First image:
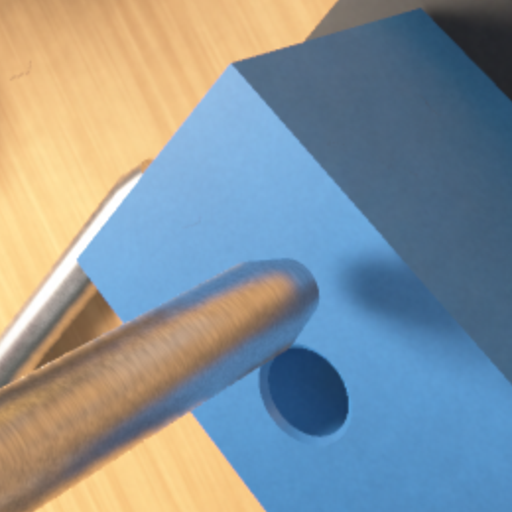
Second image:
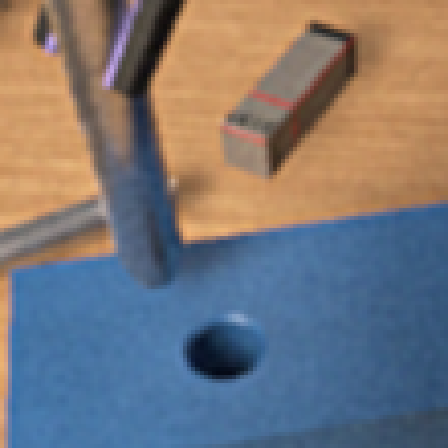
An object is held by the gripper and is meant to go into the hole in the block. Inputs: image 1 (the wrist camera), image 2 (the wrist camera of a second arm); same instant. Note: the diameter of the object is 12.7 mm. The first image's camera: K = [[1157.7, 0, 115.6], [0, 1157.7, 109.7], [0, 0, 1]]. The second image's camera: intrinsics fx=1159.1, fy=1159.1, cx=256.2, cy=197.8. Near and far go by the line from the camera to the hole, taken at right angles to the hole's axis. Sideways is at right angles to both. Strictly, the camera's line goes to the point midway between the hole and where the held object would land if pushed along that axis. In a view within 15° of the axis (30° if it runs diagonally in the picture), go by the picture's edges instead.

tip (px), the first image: x=292, y=288
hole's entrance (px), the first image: x=303, y=394
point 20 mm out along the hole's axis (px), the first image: x=224, y=451
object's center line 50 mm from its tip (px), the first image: x=23, y=445
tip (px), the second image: x=155, y=271
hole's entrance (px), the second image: x=225, y=346
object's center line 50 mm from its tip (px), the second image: x=107, y=77
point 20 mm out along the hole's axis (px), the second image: x=213, y=276
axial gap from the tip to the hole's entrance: 6.3 mm
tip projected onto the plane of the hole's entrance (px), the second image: x=160, y=292
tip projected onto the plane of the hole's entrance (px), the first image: x=316, y=274

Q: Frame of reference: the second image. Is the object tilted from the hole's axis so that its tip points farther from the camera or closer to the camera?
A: farther

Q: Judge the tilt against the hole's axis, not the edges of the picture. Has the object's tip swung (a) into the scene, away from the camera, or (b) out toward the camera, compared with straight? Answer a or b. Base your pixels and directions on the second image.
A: a

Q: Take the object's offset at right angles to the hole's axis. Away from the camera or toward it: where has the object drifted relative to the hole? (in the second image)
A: Away from it

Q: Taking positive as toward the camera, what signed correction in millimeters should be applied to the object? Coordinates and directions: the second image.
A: +16.3 mm

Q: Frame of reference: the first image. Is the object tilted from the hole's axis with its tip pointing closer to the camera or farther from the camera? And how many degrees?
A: closer, 2.9 deg
